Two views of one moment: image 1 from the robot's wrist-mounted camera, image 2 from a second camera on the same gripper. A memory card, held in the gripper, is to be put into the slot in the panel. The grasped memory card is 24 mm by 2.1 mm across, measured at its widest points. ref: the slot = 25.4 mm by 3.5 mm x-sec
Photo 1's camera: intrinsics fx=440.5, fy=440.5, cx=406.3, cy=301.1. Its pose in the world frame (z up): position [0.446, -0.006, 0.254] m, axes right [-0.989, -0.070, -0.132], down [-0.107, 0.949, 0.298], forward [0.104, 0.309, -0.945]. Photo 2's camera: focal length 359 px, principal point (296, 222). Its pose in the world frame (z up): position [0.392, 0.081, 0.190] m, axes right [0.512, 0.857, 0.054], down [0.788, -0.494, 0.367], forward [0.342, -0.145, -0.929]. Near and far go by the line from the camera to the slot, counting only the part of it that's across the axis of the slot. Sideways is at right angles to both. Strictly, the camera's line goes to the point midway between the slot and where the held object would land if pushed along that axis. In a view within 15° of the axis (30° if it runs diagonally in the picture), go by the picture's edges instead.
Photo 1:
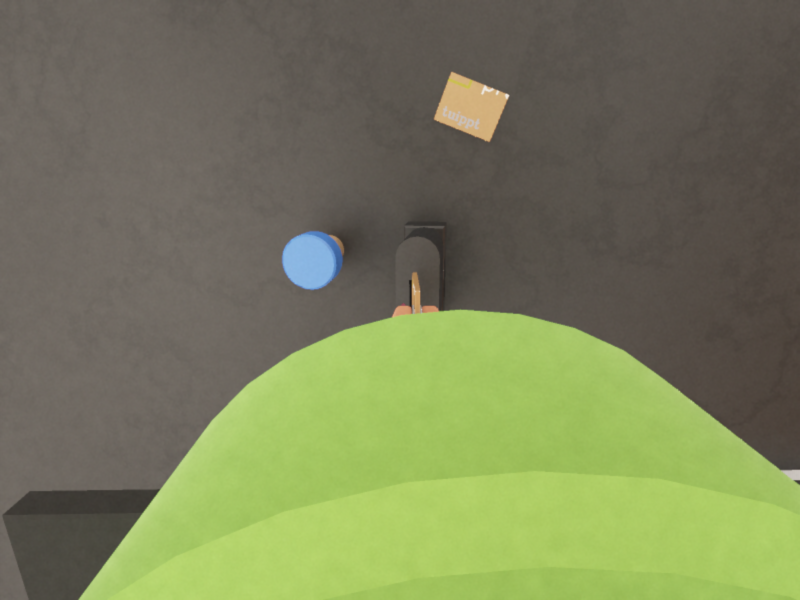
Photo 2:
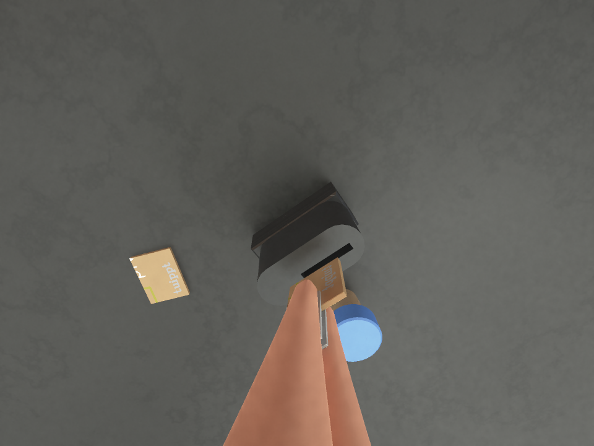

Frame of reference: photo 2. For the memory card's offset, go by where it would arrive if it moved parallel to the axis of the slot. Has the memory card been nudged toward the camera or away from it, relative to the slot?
Away from it
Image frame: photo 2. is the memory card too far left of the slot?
yes
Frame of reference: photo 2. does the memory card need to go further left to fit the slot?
no
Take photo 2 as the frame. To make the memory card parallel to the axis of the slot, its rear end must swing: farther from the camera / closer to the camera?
Farther
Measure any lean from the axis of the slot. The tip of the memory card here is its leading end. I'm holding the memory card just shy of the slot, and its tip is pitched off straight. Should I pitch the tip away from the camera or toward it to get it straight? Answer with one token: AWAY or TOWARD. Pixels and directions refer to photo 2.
TOWARD
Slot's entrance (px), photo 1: (412, 305)
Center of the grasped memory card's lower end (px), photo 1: (414, 297)
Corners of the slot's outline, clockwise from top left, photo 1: (409, 280), (416, 280), (416, 330), (409, 329)
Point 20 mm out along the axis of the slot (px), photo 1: (407, 319)
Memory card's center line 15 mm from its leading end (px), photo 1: (415, 307)
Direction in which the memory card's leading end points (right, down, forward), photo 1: [-0.02, -0.28, 0.96]
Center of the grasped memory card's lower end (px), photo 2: (314, 274)
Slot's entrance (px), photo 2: (326, 261)
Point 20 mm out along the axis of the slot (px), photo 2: (333, 285)
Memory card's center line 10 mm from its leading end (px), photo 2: (314, 284)
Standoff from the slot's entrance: 6.9 mm
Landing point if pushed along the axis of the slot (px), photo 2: (313, 266)
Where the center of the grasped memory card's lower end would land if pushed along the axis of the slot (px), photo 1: (416, 293)
